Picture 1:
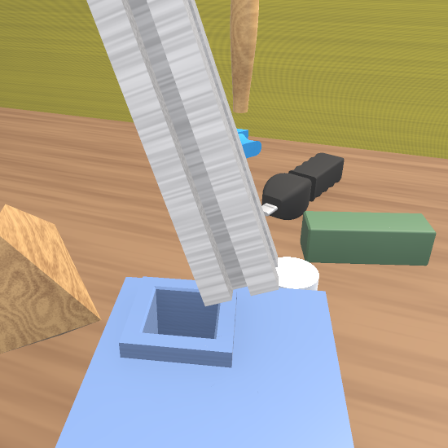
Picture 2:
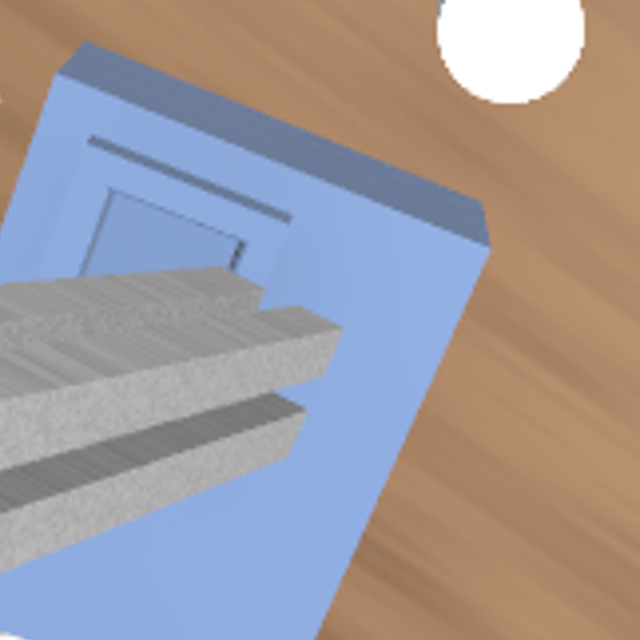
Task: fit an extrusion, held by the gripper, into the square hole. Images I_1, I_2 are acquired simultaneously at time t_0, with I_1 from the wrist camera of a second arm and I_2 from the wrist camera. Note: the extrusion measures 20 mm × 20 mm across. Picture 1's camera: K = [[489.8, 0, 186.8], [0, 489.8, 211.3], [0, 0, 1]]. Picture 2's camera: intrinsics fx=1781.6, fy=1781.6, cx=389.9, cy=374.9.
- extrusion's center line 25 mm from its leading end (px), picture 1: (214, 198)
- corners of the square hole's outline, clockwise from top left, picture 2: (108, 191), (242, 244), (193, 366), (62, 316)
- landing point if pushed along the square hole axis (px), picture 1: (241, 317)
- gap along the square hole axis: 13.5 mm
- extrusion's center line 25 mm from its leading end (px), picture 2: (185, 377)
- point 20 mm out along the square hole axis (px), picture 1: (181, 254)
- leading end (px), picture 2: (254, 361)
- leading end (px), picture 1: (243, 279)
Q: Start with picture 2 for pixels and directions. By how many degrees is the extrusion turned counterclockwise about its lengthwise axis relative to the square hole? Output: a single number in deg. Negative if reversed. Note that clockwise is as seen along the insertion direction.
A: 0
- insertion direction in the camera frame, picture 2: [0.00, -0.35, 0.94]
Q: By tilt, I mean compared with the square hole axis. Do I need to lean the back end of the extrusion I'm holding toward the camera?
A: No.
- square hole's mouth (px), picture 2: (151, 280)
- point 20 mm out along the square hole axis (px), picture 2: (133, 324)
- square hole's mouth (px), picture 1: (182, 310)
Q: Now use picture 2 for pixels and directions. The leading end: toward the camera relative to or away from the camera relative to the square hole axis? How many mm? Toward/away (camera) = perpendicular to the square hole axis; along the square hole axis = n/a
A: 2.3 mm away
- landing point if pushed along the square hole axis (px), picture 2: (260, 330)
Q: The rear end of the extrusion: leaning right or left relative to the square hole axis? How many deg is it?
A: 20° left
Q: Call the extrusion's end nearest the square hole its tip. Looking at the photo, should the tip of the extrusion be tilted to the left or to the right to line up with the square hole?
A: To the left.
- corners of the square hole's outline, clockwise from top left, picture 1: (155, 287), (219, 292), (214, 337), (142, 331)
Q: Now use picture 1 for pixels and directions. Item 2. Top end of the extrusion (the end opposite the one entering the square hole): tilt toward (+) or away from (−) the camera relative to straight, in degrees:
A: -9°
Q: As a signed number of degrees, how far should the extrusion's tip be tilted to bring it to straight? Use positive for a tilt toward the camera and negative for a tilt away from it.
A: -9°
